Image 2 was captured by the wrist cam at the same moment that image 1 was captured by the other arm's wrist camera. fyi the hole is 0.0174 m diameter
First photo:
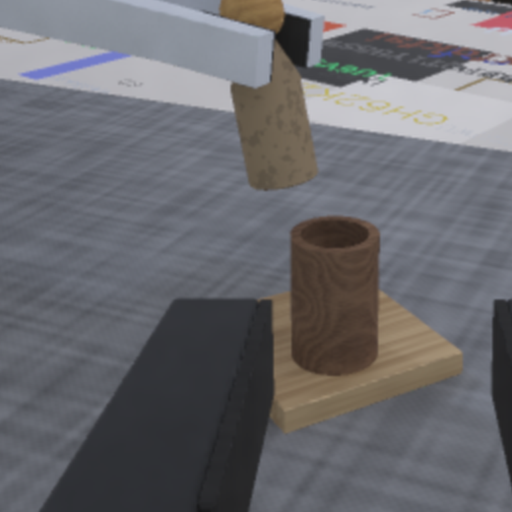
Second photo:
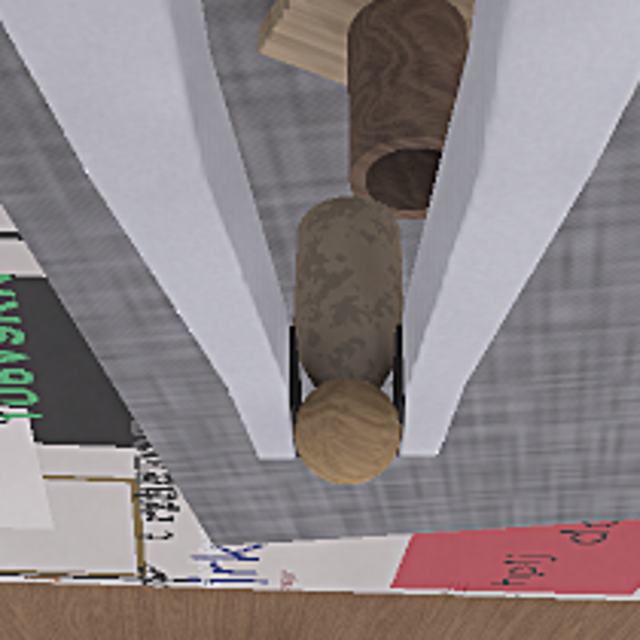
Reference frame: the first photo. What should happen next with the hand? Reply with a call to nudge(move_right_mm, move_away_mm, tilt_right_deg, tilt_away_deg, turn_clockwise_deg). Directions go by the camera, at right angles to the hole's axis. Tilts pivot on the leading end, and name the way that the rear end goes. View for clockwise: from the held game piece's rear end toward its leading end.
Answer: nudge(12.5, 5.7, 10, -5, 0)
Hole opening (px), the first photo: (335, 233)
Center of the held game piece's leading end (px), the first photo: (284, 179)
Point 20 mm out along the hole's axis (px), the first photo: (335, 159)
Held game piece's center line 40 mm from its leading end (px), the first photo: (252, 17)
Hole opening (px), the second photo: (414, 180)
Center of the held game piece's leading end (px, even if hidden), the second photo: (349, 234)
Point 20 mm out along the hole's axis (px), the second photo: (418, 274)
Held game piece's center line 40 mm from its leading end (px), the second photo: (347, 424)
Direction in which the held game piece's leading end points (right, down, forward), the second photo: [0.01, -0.76, 0.65]
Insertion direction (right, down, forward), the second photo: [-0.01, -0.87, 0.49]
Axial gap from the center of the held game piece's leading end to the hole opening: 17 mm
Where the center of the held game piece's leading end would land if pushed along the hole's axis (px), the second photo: (348, 153)
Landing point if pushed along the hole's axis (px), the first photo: (285, 243)

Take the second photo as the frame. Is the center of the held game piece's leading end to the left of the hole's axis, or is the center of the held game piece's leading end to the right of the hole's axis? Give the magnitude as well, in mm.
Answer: Left, 11 mm

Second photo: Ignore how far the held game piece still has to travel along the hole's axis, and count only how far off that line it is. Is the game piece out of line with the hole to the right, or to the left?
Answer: left
